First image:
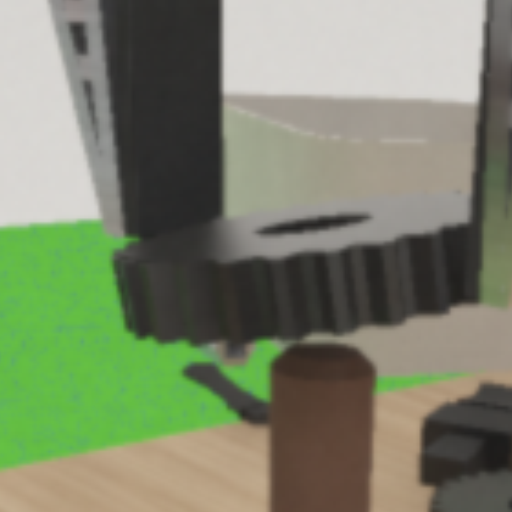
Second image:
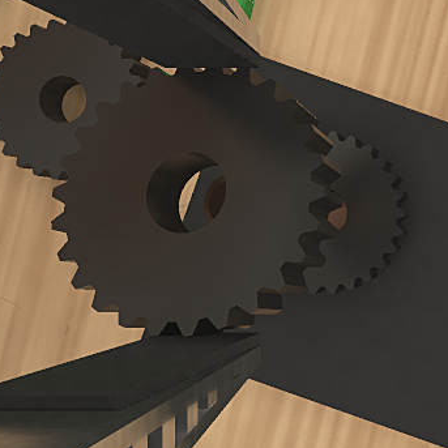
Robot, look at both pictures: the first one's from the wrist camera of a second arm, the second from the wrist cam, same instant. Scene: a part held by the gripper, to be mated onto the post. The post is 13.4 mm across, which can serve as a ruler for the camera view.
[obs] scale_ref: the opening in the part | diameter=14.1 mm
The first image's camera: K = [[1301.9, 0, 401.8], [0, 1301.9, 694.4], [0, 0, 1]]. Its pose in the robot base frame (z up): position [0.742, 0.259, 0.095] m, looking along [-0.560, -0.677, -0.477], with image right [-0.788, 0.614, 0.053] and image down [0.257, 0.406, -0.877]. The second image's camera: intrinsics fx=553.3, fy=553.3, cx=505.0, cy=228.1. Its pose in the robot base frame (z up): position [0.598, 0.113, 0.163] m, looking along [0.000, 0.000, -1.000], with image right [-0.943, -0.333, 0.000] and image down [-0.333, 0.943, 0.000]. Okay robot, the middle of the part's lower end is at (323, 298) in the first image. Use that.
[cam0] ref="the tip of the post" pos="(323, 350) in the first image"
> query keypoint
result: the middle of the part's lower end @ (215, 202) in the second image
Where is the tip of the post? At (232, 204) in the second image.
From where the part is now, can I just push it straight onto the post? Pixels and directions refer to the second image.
Not yet. Tilt the part's back end 9° toward the bottom of the picture and 5° toward the viewer, pivoting on its leading end. Then guide it straight on.
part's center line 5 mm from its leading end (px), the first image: (317, 255)
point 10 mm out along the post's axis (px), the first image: (325, 266)
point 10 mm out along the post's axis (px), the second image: (204, 202)
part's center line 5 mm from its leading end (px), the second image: (199, 196)
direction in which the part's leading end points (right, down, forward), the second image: [0.07, 0.16, 0.98]
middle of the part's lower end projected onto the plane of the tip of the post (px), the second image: (232, 204)
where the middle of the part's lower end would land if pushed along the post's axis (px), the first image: (322, 350)
